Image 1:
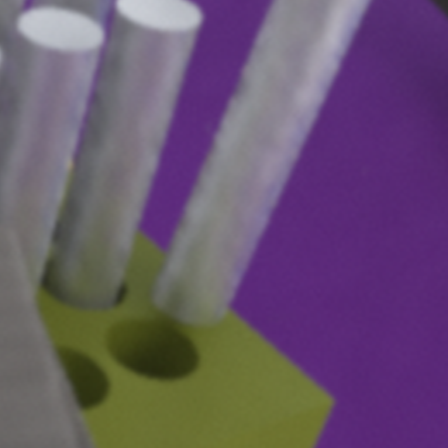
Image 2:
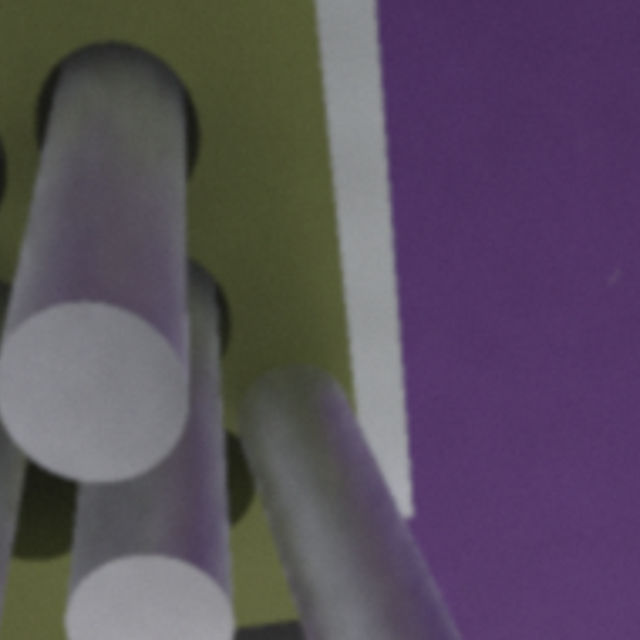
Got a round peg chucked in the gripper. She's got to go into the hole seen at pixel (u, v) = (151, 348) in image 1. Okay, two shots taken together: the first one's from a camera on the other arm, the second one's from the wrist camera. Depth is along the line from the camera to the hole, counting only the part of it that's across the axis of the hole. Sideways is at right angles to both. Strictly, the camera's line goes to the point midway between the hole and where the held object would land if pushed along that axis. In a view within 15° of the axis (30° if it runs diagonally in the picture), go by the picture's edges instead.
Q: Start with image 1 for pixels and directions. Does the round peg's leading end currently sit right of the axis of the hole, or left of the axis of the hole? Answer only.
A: Right
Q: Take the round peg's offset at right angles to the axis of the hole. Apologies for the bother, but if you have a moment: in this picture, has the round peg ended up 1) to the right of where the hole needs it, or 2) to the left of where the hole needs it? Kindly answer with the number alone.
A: 1
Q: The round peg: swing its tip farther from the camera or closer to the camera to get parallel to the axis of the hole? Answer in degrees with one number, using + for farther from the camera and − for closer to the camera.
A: 5.5
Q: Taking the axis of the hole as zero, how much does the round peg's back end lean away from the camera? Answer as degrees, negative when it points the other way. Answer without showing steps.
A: 5.5
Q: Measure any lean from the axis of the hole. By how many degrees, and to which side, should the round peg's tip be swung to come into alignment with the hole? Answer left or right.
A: 4.1 degrees, right
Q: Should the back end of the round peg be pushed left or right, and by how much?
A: Left, 4.1°
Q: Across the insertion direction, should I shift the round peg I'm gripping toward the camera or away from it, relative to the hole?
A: I should shift it toward the camera.
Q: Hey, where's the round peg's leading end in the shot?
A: (186, 303)
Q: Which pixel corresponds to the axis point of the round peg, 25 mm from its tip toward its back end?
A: (237, 187)
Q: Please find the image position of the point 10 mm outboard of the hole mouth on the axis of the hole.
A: (166, 304)
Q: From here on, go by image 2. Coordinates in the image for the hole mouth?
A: (189, 481)
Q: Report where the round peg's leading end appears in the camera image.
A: (293, 418)
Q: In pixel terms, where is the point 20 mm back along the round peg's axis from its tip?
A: (327, 505)
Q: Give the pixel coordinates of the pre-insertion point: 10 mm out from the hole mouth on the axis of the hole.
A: (190, 525)
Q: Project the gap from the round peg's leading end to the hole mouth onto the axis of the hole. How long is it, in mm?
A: 0.9 mm
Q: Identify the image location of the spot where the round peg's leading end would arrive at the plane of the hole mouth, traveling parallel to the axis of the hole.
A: (292, 414)
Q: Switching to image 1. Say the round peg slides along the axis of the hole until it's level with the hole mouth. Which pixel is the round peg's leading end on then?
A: (185, 307)
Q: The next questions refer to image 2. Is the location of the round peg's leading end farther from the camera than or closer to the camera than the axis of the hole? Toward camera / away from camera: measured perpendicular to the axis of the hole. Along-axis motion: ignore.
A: Closer
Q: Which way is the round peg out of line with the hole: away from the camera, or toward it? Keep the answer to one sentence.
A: It is out of line toward the camera.
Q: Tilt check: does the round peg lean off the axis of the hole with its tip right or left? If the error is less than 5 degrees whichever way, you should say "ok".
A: Left
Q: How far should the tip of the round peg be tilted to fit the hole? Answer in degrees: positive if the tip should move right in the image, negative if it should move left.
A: +6.8°
